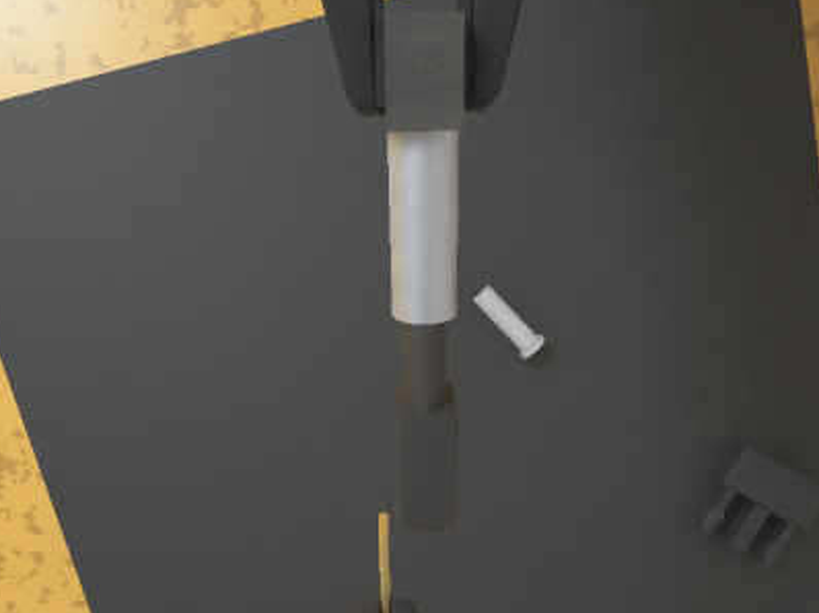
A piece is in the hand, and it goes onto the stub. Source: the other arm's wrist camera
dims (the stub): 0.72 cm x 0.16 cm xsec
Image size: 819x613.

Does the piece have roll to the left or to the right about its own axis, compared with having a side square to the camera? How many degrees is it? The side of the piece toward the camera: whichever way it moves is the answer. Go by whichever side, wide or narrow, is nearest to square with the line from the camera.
1.8° right
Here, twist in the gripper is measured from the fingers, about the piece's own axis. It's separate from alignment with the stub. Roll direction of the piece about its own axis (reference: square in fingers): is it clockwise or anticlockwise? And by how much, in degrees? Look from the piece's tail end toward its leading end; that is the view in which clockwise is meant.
0.0°
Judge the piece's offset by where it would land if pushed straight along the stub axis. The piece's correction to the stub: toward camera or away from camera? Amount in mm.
Toward camera, 2 mm.
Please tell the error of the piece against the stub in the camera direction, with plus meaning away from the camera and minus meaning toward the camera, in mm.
+2 mm
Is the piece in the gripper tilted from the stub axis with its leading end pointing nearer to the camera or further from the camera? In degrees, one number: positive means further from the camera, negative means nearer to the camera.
1.2
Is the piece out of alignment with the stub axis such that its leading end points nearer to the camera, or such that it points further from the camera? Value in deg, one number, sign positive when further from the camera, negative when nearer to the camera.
1.2
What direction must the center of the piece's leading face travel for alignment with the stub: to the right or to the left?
Left
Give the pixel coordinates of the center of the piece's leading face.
[425, 508]
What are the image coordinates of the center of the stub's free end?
[383, 523]
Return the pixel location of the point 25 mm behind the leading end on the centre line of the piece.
[424, 374]
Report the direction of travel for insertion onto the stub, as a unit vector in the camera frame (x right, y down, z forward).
[0.03, 0.91, 0.41]
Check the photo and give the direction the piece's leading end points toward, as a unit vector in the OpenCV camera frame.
[0.03, 0.90, 0.43]
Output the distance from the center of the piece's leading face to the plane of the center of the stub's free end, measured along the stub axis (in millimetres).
2
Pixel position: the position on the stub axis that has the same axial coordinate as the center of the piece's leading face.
[382, 515]
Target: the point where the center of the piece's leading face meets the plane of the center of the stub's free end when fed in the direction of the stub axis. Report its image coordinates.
[426, 516]
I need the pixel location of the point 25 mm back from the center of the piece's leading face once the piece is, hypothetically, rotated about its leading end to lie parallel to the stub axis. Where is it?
[424, 373]
